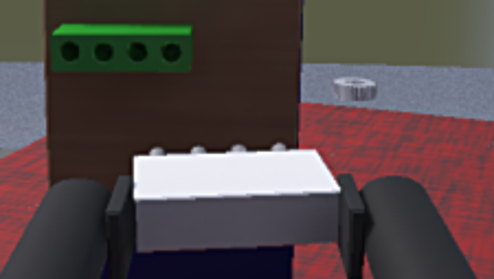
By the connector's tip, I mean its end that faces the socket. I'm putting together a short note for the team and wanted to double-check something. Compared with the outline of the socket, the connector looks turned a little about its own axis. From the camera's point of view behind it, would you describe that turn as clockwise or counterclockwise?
Counterclockwise

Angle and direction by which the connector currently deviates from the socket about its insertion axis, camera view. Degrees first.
2° counterclockwise

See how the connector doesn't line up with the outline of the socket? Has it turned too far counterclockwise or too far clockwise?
counterclockwise

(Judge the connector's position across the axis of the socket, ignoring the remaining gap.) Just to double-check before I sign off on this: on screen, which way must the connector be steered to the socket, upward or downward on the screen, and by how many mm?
Upward, 13 mm

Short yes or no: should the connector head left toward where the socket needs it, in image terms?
Yes

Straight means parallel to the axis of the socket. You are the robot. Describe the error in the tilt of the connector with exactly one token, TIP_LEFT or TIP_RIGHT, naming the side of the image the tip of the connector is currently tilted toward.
TIP_LEFT
